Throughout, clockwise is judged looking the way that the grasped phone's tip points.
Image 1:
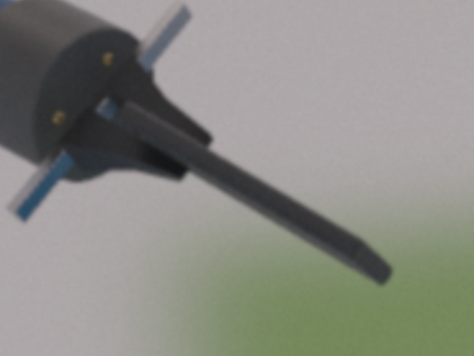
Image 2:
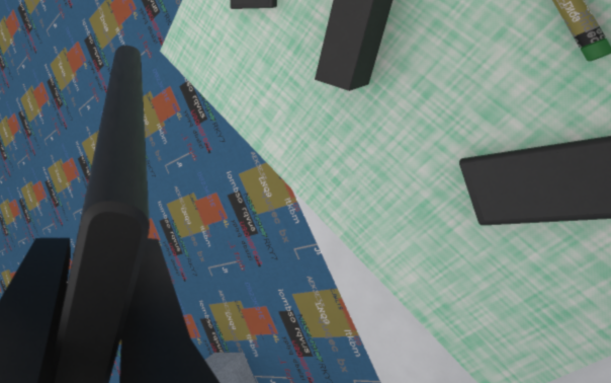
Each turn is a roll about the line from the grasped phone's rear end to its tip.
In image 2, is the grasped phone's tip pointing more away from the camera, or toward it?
Away
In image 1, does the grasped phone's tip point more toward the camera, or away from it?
Toward
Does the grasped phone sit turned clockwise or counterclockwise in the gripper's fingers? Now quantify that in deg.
Clockwise, 12 deg
